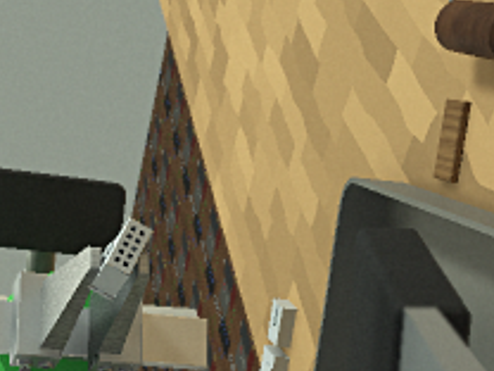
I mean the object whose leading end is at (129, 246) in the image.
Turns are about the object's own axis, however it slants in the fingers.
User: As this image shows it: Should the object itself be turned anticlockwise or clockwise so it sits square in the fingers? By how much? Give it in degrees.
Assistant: 25° anticlockwise
